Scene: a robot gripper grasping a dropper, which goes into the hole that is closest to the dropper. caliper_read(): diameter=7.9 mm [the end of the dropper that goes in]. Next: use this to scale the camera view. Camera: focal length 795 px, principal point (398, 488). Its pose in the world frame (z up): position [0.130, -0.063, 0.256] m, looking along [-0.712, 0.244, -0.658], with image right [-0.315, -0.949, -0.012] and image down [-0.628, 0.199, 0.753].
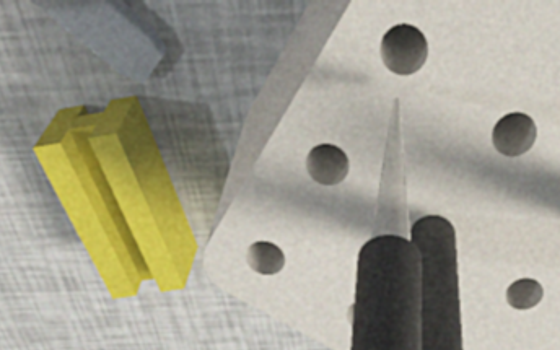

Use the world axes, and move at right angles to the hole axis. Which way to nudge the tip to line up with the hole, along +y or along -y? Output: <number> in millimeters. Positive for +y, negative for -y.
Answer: -3.8
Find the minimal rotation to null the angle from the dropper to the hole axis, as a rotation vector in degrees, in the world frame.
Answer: [4, 9, 0]
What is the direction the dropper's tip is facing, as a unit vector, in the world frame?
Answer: [0.16, -0.07, -0.99]
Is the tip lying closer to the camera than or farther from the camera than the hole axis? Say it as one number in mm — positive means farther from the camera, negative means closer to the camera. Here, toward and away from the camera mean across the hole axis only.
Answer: 7.7
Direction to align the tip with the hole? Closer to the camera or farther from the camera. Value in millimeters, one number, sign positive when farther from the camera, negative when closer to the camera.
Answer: -7.7
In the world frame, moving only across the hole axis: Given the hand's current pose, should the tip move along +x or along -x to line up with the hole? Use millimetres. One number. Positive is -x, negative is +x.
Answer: -6.8
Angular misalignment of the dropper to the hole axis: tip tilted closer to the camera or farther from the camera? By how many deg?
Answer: Closer, 10°
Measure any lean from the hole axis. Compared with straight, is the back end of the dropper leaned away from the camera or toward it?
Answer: Away from the camera
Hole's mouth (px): (404, 50)
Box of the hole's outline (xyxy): [379, 23, 428, 75]
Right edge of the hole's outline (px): (428, 50)
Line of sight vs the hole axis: 20°
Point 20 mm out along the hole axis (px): (403, 90)
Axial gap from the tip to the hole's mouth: 6.5 mm
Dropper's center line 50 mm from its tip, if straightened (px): (392, 226)
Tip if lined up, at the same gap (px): (403, 62)
